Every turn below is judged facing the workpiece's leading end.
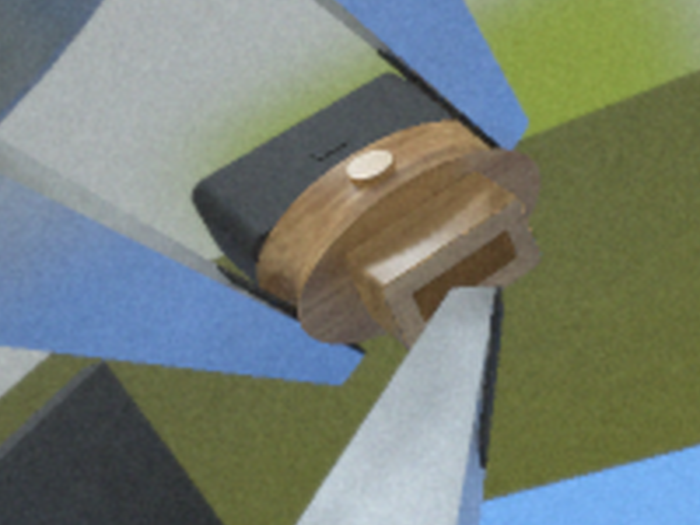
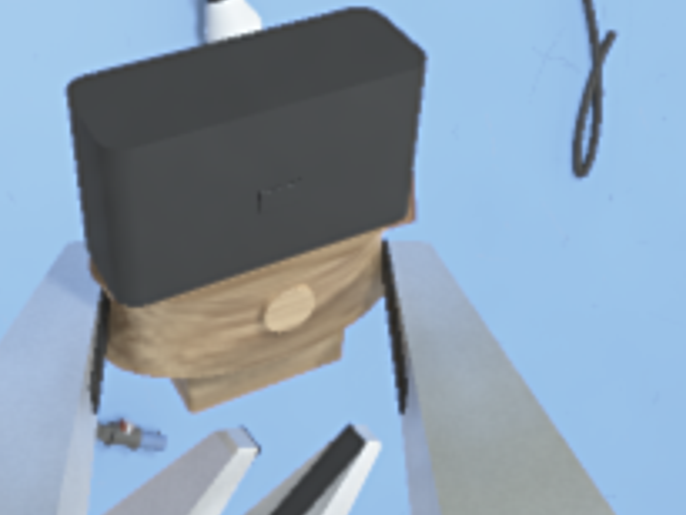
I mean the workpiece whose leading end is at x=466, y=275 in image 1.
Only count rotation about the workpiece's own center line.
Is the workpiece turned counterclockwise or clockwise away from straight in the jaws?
clockwise
